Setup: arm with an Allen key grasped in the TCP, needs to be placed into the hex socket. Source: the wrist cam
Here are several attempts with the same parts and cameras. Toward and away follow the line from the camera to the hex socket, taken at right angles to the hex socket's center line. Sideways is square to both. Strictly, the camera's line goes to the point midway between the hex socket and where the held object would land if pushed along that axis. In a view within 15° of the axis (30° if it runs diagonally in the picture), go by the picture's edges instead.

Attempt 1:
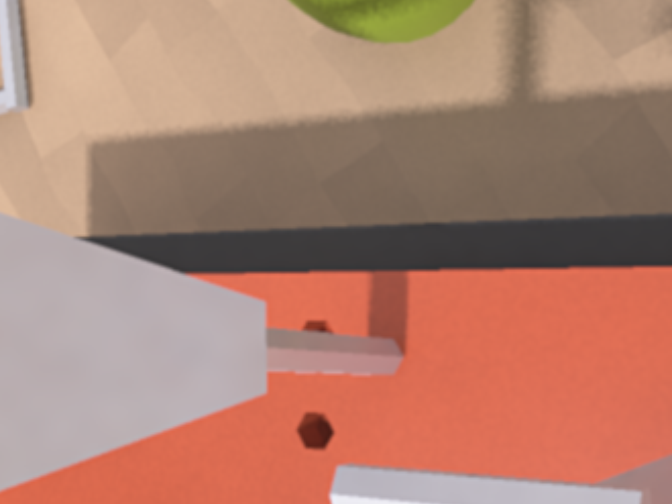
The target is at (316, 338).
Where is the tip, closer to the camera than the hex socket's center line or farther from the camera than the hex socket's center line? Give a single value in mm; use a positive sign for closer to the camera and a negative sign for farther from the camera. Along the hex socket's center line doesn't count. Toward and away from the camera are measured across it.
8.7

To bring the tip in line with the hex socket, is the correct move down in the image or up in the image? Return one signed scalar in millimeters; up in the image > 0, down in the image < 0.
2.3
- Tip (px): (385, 357)

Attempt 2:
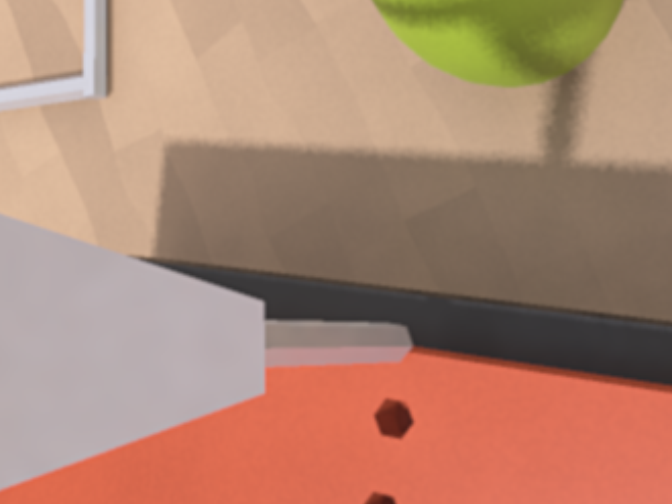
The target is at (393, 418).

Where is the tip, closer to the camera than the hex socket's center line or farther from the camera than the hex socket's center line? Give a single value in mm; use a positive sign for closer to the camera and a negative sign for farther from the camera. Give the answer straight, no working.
1.3

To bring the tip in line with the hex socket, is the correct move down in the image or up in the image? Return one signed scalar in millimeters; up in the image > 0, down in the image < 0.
-8.7
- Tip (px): (394, 342)

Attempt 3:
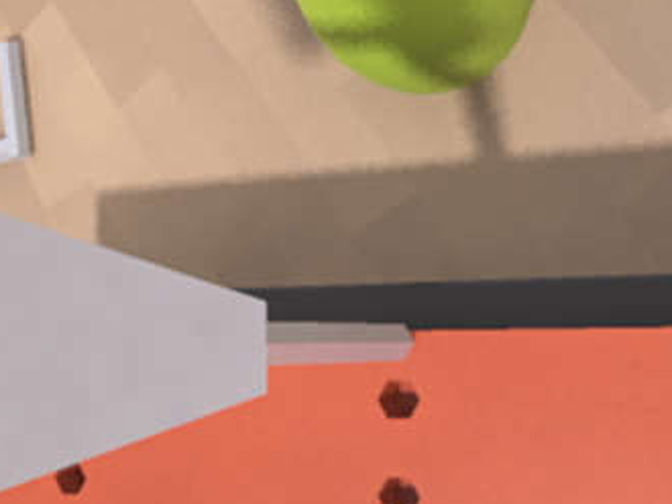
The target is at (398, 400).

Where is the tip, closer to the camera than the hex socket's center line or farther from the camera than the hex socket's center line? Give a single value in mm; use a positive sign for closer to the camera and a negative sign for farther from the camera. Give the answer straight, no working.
-0.2

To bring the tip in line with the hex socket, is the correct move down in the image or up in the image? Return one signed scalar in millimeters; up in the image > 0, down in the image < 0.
-6.6
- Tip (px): (395, 342)

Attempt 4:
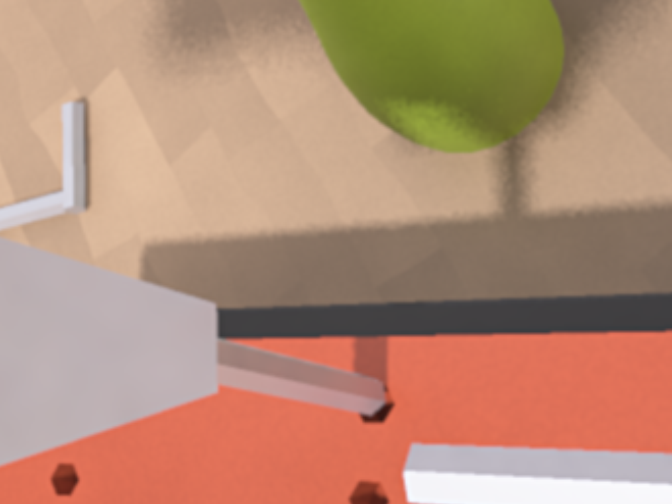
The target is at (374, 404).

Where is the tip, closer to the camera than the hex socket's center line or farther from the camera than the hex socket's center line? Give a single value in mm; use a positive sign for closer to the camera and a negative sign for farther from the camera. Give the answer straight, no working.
-0.8

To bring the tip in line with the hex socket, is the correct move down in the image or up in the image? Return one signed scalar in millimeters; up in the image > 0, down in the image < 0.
-0.8
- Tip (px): (369, 395)

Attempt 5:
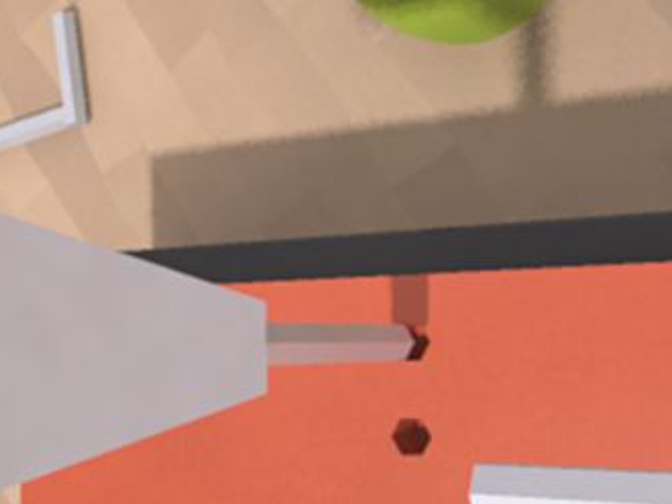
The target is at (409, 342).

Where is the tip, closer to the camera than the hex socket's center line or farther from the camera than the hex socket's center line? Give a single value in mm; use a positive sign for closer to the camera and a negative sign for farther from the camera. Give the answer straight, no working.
0.0

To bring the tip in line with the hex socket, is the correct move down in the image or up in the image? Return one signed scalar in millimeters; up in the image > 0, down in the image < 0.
0.0
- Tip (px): (395, 342)

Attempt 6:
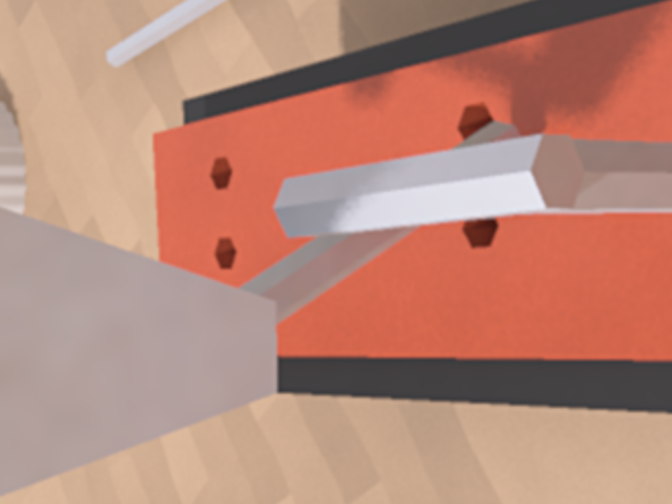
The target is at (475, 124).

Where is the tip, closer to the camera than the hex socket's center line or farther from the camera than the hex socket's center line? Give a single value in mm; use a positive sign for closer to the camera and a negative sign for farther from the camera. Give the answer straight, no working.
7.2

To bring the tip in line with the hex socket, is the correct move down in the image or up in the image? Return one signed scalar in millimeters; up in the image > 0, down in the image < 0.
1.5
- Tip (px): (506, 139)

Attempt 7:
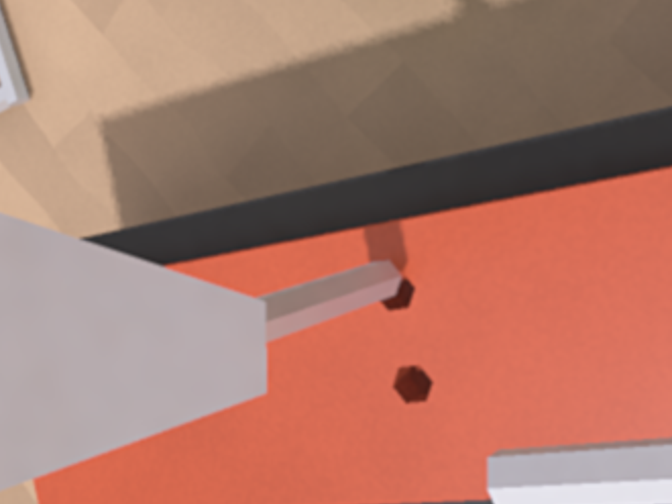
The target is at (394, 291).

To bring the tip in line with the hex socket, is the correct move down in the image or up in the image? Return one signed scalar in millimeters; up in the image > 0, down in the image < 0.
-1.8
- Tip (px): (383, 278)

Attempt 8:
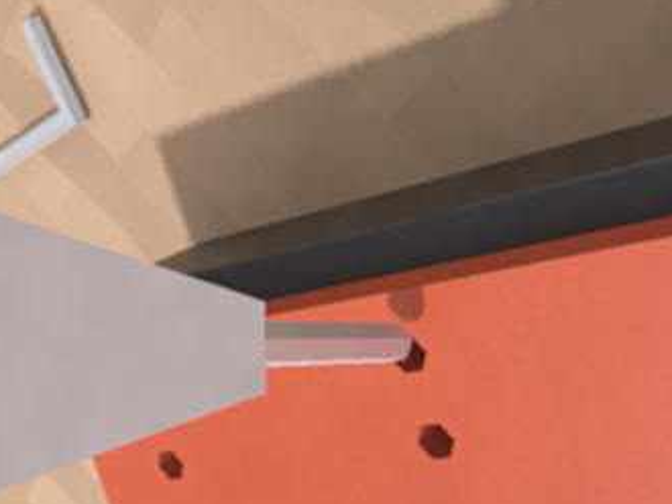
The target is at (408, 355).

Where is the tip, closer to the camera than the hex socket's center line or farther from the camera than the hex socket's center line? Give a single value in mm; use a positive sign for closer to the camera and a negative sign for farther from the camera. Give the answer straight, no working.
2.6

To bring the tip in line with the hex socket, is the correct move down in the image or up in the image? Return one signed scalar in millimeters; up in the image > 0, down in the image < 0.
-2.1
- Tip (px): (394, 342)
